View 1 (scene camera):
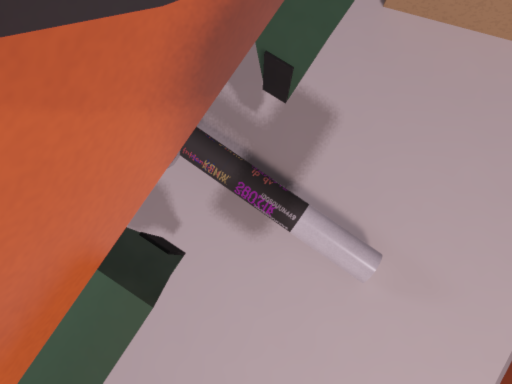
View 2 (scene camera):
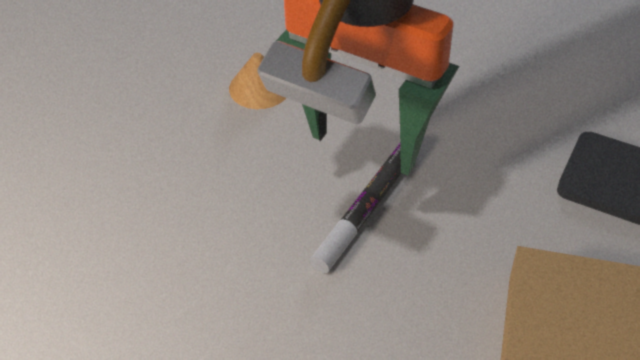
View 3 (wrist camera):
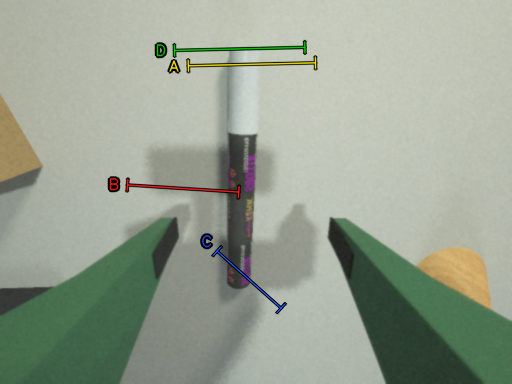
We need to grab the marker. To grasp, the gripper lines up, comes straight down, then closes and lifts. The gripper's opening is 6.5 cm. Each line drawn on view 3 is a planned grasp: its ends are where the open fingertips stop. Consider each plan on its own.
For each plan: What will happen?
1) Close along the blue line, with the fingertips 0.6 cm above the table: A finger catches its edge, and pushes it aside.
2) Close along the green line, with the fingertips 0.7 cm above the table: It's held firmly, and lifts cleanly.
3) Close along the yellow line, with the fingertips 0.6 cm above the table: It's held firmly, and lifts cleanly.
